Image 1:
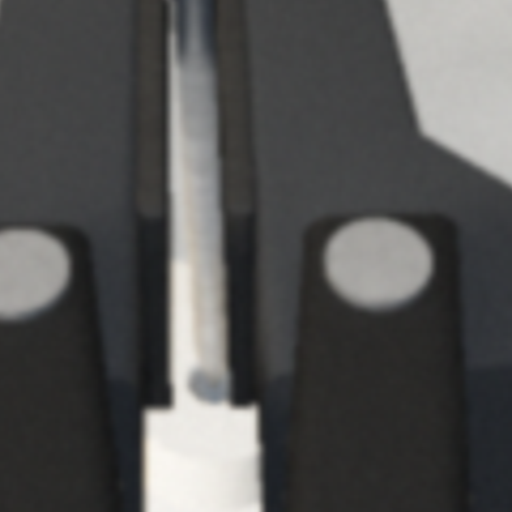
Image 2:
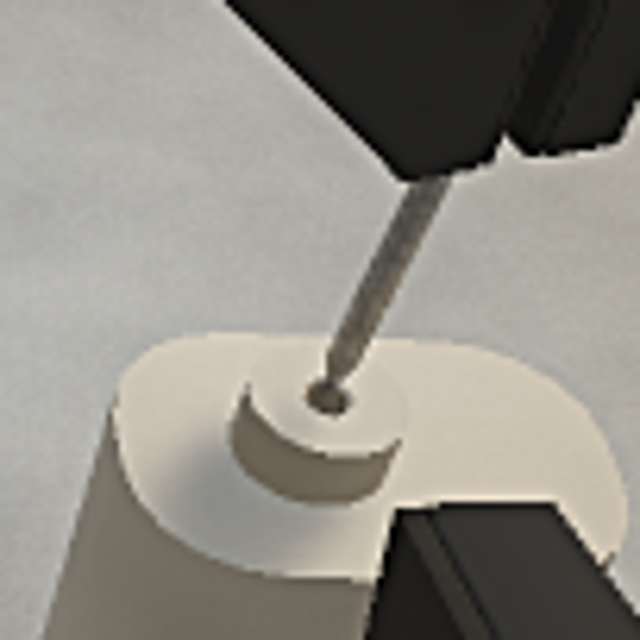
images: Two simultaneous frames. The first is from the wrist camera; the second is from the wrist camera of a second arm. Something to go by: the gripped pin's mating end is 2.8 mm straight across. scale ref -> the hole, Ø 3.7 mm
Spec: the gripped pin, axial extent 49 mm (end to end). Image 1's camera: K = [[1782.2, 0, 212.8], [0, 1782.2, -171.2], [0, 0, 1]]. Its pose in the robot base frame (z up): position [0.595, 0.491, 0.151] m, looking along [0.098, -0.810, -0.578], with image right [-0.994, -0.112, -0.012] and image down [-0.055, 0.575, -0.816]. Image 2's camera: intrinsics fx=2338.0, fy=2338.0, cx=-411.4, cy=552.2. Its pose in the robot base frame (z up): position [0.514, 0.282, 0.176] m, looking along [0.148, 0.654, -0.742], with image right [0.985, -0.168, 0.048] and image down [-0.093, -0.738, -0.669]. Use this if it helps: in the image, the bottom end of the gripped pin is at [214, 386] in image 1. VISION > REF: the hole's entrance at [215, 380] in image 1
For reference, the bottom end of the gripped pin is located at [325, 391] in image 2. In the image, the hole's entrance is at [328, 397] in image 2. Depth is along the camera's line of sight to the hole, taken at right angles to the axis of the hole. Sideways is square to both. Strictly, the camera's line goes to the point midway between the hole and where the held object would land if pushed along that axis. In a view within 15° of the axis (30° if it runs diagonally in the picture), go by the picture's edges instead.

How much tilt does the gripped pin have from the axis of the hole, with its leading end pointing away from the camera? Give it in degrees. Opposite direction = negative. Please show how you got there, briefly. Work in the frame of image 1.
If it were straight, the gripped pin would be seen about 37° from end-on
It's seen about 41° from end-on
Its rear end leans 41 - 37 = 4° farther from the camera, so its leading end points closer to the camera
Answer: -4
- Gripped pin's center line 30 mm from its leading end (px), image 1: [197, 61]
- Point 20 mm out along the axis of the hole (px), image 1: [211, 189]
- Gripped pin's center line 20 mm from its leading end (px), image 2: [413, 217]
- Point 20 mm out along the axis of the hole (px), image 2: [401, 212]
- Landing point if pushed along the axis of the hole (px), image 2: [325, 393]
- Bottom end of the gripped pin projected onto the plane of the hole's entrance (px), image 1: [214, 387]

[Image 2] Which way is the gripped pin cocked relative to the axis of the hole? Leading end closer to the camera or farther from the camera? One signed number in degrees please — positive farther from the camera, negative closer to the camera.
+2
